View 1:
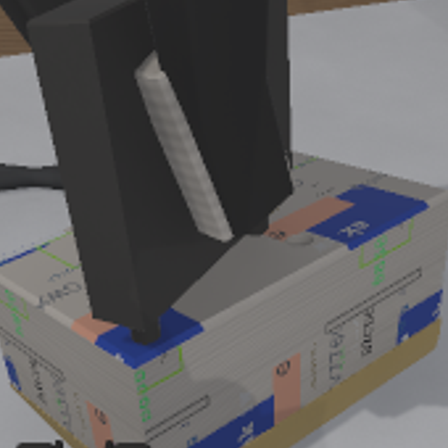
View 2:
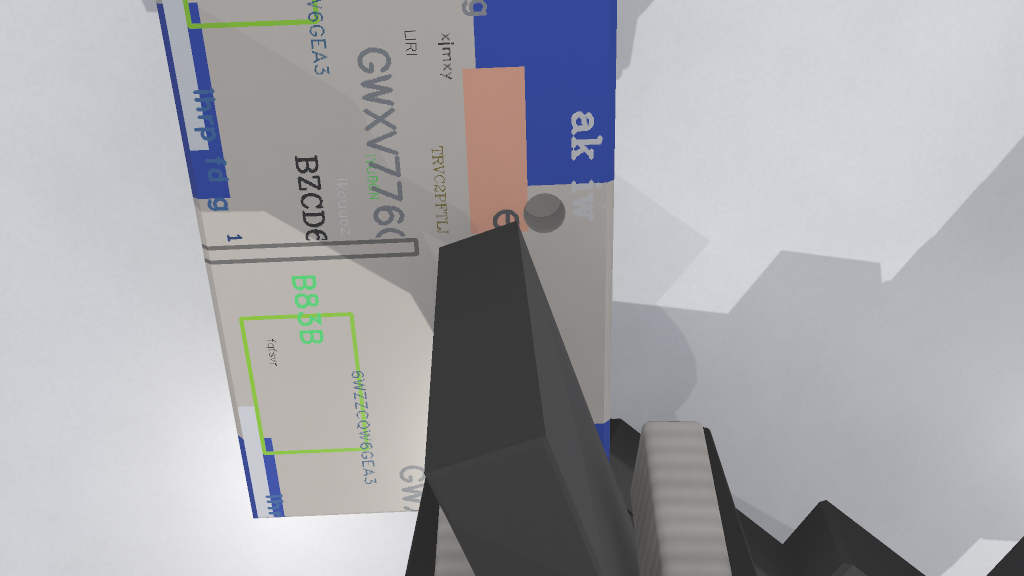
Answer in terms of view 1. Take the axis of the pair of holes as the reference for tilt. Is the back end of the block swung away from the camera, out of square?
No
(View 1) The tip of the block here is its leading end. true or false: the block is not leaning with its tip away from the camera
false
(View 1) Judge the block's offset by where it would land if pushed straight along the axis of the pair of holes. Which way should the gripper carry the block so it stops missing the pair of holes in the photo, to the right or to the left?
It should carry it to the right.
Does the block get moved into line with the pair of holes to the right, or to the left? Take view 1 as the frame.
right
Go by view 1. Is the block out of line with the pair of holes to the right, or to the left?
left
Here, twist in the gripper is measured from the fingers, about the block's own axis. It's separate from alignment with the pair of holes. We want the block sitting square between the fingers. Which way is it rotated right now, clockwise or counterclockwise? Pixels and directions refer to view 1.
Right now it's rotated counterclockwise, by 20°.
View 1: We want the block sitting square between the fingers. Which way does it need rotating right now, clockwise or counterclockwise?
It needs rotating clockwise, by 20°.
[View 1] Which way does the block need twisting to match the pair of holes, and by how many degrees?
Clockwise, 18°
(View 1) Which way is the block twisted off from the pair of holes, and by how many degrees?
Counterclockwise, 18°
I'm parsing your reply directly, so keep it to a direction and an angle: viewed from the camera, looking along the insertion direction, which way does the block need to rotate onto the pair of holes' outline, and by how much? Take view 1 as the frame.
clockwise 18°
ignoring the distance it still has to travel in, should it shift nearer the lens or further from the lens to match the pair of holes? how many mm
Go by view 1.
further from the lens, 1.9 mm
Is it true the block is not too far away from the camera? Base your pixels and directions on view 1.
Yes
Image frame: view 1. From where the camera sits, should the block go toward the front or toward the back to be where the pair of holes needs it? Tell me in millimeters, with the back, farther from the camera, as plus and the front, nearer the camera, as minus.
+1.9 mm
